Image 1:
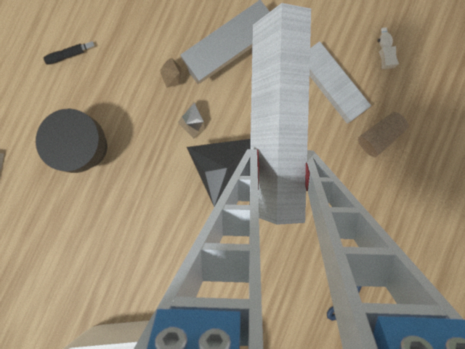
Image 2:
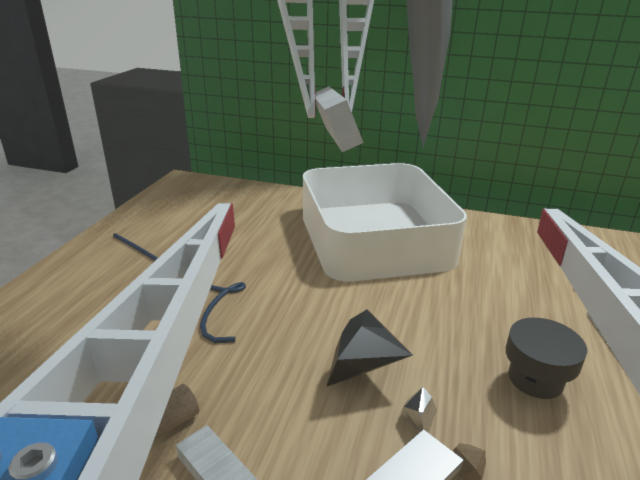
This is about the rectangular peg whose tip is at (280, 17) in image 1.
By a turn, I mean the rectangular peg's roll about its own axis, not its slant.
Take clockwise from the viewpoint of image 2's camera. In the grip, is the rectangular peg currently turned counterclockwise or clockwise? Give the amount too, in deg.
24.2° counterclockwise
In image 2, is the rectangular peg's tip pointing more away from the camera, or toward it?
Toward
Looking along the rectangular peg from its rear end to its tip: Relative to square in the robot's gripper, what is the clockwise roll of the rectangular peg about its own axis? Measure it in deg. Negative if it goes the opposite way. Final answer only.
24.2
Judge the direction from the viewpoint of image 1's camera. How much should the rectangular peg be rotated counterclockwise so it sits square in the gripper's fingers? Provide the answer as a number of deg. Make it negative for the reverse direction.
24.2
